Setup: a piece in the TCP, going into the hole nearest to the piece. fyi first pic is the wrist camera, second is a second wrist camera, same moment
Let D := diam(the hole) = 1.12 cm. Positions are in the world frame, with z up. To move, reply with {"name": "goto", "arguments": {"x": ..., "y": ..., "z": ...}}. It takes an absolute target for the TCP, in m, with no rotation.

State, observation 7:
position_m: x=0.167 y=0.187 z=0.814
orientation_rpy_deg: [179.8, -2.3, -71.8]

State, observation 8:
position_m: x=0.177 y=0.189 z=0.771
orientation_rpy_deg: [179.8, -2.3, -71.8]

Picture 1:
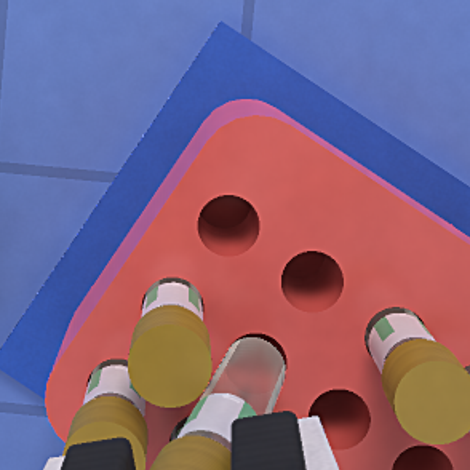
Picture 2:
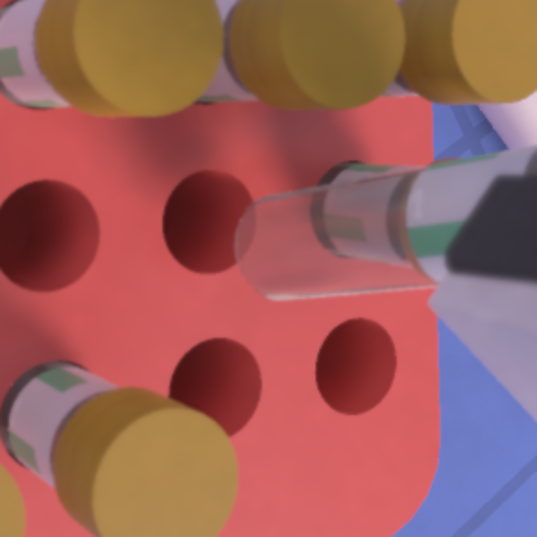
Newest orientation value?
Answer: [179.8, -2.3, -71.8]
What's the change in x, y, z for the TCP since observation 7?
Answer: x=0.010 y=0.002 z=-0.043
